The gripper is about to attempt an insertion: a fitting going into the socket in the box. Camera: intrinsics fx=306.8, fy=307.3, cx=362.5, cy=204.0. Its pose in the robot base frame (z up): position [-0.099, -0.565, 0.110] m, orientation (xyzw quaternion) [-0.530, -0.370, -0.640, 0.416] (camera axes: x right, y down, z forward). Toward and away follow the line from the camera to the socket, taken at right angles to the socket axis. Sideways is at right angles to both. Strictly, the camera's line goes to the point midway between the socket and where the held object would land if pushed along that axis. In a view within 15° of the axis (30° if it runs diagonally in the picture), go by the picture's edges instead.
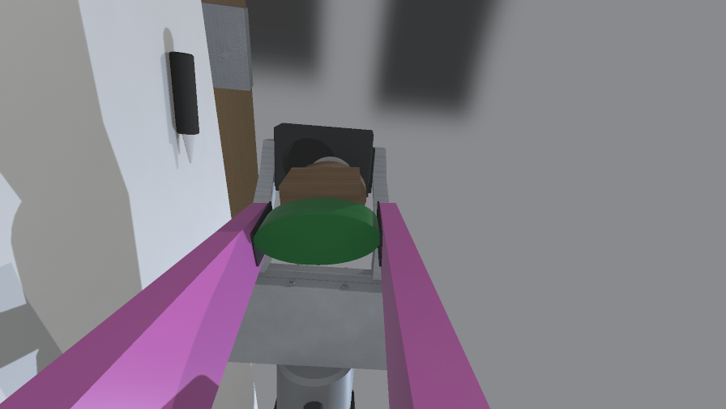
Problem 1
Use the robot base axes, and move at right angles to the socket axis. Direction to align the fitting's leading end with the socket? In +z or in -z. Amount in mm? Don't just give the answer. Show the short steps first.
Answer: Move right ≈ -13.7 mm, along [0.34, -0.12, 0.93]
Move away from the camera ≈ -1.0 mm, along [0.94, 0.05, -0.34]
z: -13.7 × 0.93 + -1.0 × -0.34 = -12.4 mm
So: -z, 12.4 mm
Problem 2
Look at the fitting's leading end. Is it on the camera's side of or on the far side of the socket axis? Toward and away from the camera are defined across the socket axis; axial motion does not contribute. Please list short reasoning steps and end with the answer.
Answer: Tip at [331, 179], socket at [309, 165]
Gap along the axis ≈ 3.8 mm
Pushed straight in, it lands at [331, 177]
Its miss has a component of 1.6 px away from the camera
Scale that way ≈ 1.71 px/mm
Offset = 1.6 / 1.71 = 0.9 mm
So: Far side
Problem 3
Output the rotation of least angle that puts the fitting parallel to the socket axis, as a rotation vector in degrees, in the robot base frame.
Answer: [1, 0, 0]
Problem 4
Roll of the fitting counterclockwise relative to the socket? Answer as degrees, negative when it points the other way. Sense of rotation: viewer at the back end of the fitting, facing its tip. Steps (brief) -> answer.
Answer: Across its tip, its midline runs from [308, 179] to [353, 179]
Matched to the socket, that would run from [308, 177] to [353, 180]
So it's rolled about 5° counterclockwise
So: 5
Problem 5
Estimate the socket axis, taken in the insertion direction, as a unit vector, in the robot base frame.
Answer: [0.00, 0.99, 0.13]
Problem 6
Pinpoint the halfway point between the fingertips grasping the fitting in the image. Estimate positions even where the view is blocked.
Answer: [325, 216]
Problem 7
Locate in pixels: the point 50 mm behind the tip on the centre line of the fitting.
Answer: [322, 216]
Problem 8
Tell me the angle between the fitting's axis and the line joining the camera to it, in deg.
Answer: 18°
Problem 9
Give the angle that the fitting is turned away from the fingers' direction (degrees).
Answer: 6°
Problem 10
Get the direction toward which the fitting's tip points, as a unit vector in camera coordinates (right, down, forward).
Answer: [-0.03, -0.37, 0.93]
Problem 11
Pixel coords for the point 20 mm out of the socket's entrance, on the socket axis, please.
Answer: [303, 175]
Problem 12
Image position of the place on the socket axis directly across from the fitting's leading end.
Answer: [308, 167]
